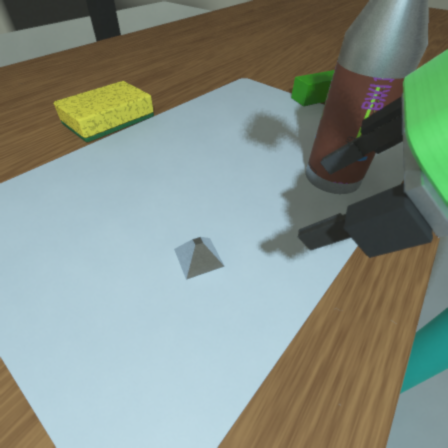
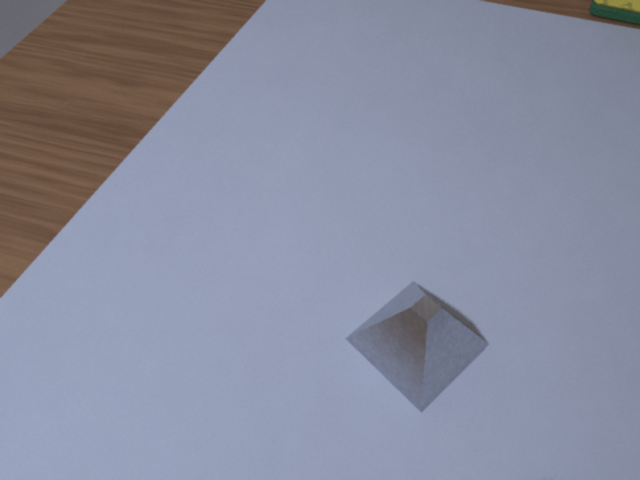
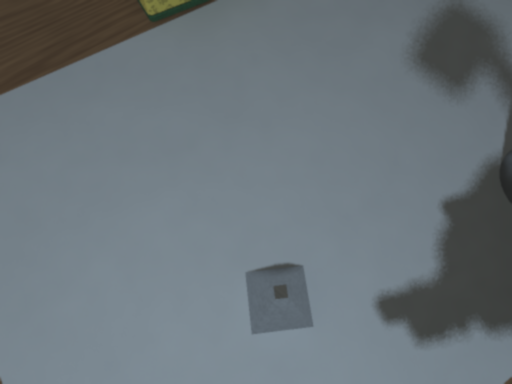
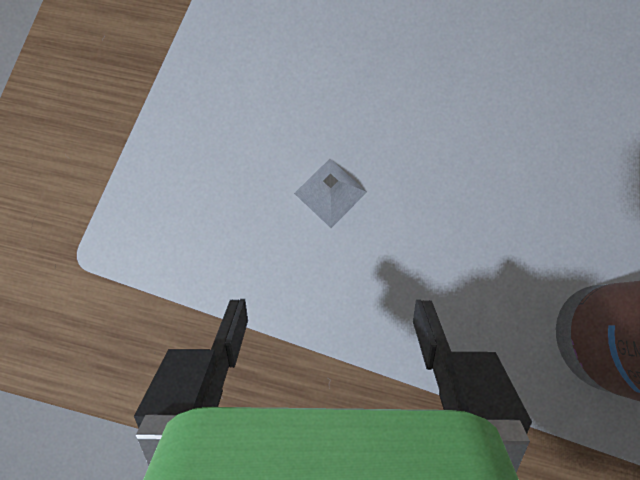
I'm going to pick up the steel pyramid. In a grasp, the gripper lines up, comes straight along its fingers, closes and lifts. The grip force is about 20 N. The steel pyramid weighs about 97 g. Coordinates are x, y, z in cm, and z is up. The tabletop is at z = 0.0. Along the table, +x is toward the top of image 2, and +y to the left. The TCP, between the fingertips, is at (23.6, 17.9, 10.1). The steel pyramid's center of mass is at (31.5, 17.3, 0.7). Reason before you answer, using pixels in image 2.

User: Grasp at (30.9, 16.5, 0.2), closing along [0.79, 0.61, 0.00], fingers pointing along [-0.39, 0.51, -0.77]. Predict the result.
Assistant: Open fingertips: (381, 294) and (516, 430)
Their height above the table: 0.2 cm
Way in: a finger hits the table at (528, 426).
Answer: A finger hits the table on the way in.
